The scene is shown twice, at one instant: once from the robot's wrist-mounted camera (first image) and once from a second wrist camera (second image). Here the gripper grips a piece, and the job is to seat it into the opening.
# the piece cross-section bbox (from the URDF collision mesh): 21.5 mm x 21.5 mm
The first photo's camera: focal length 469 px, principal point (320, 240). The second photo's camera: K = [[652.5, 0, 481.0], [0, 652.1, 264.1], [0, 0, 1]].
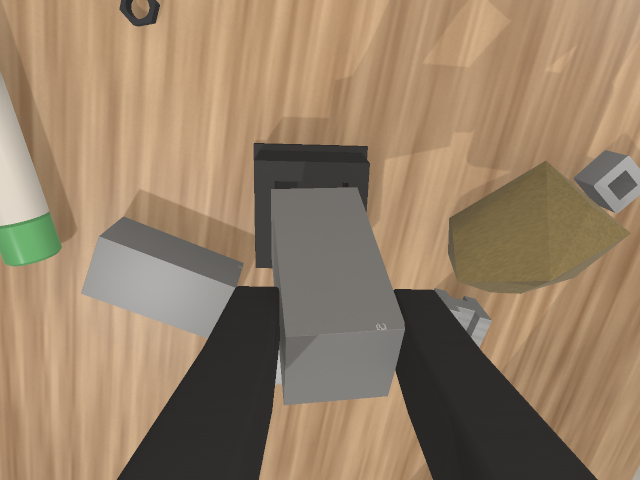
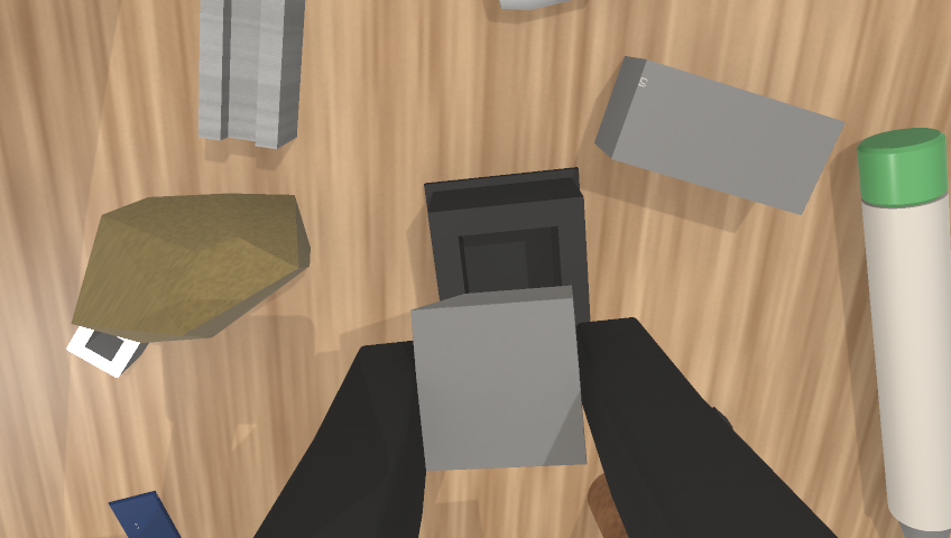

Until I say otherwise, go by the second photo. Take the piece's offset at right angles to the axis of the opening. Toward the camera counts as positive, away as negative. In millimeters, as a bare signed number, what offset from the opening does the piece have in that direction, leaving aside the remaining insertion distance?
-5

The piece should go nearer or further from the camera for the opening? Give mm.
Nearer, 5 mm.

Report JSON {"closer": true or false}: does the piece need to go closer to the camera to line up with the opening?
{"closer": true}

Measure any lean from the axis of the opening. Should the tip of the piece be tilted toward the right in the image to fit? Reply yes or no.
no

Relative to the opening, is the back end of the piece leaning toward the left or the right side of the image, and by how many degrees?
Toward the left side, 5 degrees

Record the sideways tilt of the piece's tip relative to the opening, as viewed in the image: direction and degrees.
Right, 5°

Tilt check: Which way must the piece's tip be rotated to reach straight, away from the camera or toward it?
The tip must be rotated 20° toward the camera.
